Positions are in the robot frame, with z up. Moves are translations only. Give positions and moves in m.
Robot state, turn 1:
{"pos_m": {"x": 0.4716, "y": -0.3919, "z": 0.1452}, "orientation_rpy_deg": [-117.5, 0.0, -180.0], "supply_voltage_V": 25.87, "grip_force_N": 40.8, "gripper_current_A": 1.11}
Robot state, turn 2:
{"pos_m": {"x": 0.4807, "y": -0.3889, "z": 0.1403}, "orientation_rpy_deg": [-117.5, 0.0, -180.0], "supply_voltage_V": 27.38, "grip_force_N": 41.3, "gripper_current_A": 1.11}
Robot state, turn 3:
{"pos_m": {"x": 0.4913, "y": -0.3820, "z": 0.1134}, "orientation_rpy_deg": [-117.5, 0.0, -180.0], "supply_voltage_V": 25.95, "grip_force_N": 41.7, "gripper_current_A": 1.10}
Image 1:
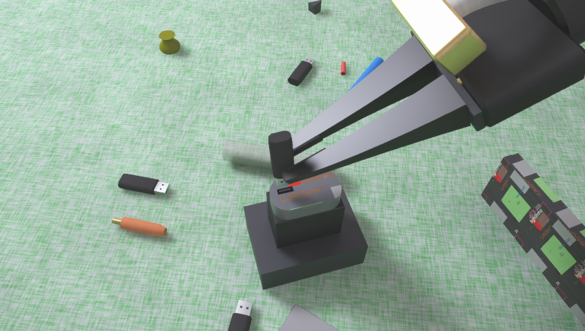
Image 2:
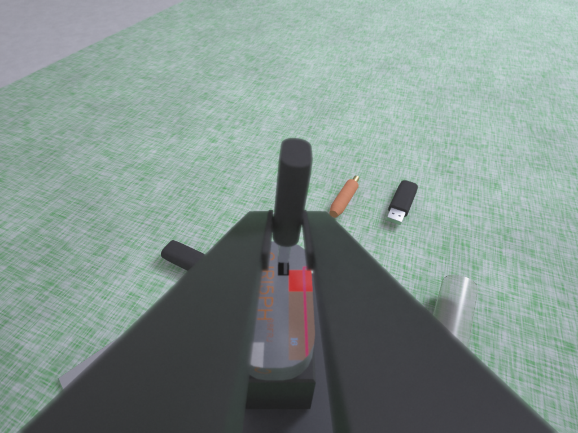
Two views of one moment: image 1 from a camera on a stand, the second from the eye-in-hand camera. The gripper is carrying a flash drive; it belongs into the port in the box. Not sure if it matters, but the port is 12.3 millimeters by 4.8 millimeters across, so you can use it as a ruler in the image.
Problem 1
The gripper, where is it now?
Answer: {"x": 0.4913, "y": -0.3820, "z": 0.1134}
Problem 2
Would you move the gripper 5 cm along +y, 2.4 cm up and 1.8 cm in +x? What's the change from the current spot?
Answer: {"x": 0.0180, "y": 0.0500, "z": 0.0240}
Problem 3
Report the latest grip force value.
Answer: 41.7 N
